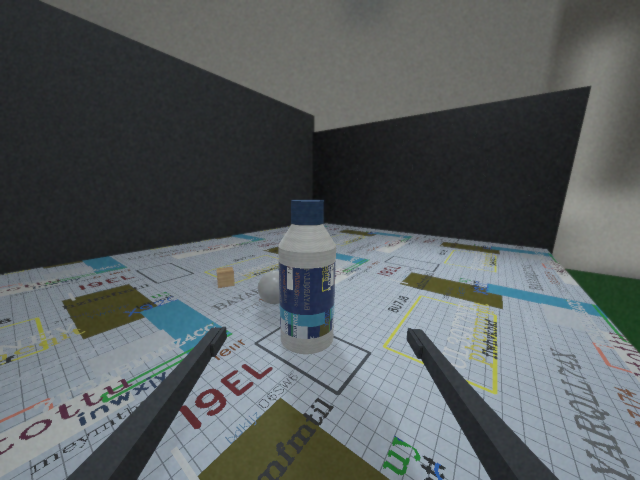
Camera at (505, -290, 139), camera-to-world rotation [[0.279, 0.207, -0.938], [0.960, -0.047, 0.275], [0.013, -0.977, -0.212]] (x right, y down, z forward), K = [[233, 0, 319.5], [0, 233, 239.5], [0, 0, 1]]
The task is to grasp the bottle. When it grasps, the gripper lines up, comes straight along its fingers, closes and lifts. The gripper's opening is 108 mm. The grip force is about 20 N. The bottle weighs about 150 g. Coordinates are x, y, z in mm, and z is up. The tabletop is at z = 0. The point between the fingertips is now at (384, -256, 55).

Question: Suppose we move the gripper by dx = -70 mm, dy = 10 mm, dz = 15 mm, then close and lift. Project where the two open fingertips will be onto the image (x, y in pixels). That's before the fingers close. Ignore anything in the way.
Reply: (245, 268) and (368, 270)

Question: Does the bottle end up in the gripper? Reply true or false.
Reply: true

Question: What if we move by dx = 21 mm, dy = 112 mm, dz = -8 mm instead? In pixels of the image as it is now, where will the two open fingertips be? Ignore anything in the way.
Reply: (407, 334) and (571, 335)

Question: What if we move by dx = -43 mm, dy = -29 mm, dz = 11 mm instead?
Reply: (188, 290) and (336, 291)

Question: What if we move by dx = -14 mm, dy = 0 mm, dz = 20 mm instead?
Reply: (226, 290) and (395, 292)

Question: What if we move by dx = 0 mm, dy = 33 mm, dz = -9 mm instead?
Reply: (281, 336) and (448, 337)
